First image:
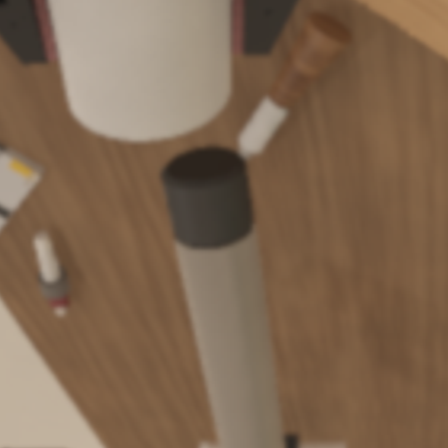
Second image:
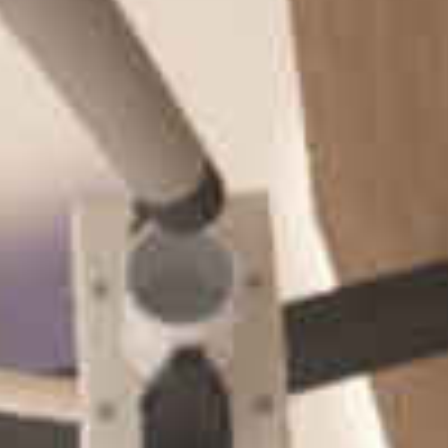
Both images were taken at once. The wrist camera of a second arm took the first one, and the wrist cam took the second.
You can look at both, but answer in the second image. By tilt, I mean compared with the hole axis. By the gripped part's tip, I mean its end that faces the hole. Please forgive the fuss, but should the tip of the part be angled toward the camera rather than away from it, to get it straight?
No
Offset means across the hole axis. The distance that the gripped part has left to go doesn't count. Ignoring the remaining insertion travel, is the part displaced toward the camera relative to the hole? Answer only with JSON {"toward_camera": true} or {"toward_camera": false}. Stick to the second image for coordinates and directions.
{"toward_camera": false}
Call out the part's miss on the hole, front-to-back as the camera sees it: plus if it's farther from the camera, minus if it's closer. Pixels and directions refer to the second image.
+8.2 mm
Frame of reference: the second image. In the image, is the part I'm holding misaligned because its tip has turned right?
Yes
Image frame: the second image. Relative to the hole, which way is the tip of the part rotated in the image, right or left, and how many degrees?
Right, 18 degrees
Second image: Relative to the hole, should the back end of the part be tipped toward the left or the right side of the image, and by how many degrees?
Toward the right side, 18 degrees
